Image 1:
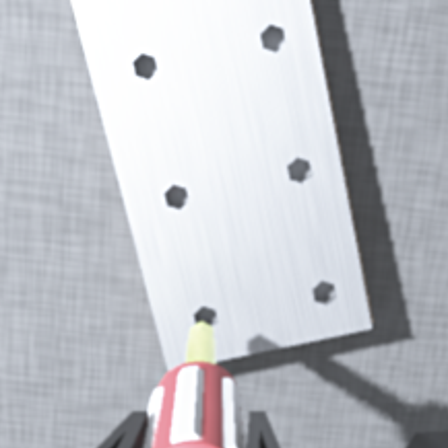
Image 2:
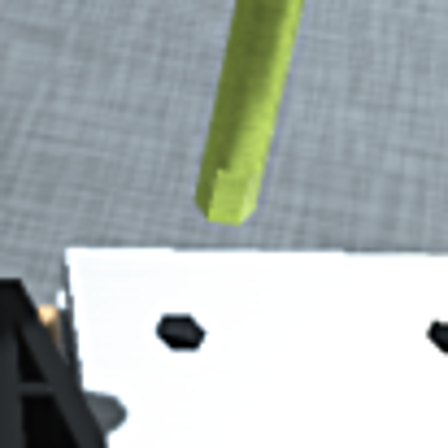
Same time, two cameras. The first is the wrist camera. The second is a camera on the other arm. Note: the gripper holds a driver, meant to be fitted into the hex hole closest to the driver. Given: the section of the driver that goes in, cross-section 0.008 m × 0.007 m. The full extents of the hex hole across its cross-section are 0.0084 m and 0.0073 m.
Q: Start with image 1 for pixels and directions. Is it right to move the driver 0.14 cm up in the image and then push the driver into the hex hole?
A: Not yet. That move goes the wrong way. Tilt the driver's rear end 2° left, pivoting on its tip. Roll it 12° counterclockwise, as seen from its rear end. Shift the driver 0.14 cm down in the image. Then guide it straight in.
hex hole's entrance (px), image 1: (205, 318)
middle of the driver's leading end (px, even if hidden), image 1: (202, 334)
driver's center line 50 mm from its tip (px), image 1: (198, 394)
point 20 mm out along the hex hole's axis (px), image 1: (202, 334)
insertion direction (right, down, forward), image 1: [-0.03, -0.26, 0.96]
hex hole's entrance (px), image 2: (180, 332)
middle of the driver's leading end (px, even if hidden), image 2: (223, 207)
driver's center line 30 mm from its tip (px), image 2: (262, 33)
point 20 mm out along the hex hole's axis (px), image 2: (206, 230)
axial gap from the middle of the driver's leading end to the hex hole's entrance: 2.49 cm
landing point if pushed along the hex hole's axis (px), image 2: (190, 334)
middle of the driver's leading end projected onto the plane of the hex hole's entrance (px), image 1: (206, 314)
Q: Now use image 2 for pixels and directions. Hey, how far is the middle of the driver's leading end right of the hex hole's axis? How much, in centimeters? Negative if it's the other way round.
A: 0.14
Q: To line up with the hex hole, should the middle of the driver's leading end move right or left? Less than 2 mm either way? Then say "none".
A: none
